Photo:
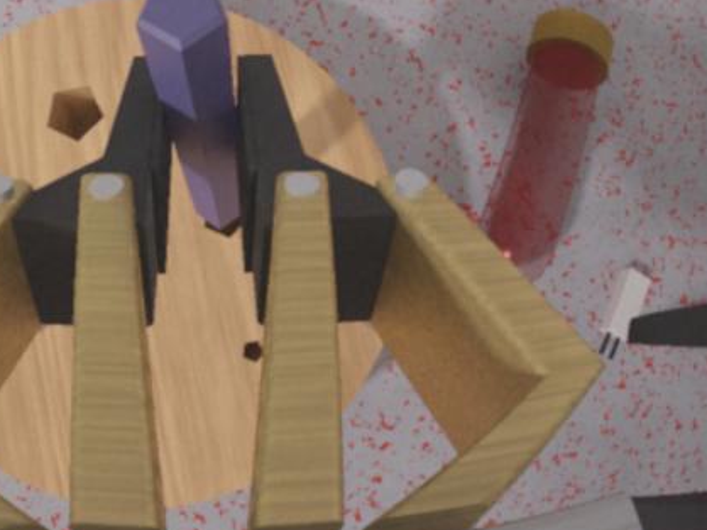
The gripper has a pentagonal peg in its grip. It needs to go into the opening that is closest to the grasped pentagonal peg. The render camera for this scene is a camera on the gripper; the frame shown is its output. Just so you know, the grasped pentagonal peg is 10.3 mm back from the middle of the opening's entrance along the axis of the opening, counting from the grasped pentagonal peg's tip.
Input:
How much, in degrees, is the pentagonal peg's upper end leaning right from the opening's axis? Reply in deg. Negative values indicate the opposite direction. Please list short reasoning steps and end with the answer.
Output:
Tip at [220, 206]
50 mm back along its center line: [205, 131]
If it were straight, that would be at [225, 155]
The difference has a component of 20.0 px left
At about 5.19 px/mm, that's 20.0 / 5.19 = 3.9 mm
Its upper end leans asin(3.9 / 50) = 4° that way, so its tip points right
=> -4
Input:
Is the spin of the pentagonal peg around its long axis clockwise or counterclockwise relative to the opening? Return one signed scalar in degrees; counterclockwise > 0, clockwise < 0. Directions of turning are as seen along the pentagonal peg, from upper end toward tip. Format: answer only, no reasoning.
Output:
-11
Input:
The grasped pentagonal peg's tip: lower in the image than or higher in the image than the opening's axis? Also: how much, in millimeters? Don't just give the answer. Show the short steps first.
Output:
Tip at [220, 206], opening at [224, 215]
Gap along the axis ≈ 10.3 mm
Pushed straight in, it lands at [219, 213]
Its miss has a component of 1.7 px toward the top of the picture
Scale that way ≈ 3.47 px/mm
Offset = 1.7 / 3.47 = 0.5 mm
=> 0.5 mm higher
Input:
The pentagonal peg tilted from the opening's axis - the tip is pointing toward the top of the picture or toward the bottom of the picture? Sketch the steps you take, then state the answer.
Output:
Tip at [220, 206]
50 mm back along its center line: [205, 131]
If it were straight, that would be at [225, 155]
The difference has a component of 24.0 px toward the top of the picture
At about 4.97 px/mm, that's 24.0 / 4.97 = 4.8 mm
Its upper end leans asin(4.8 / 50) = 6° that way, so its tip points toward the bottom of the picture
=> Down
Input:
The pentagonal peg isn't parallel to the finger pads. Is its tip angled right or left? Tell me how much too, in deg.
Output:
4° right
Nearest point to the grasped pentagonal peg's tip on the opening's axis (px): [226, 208]
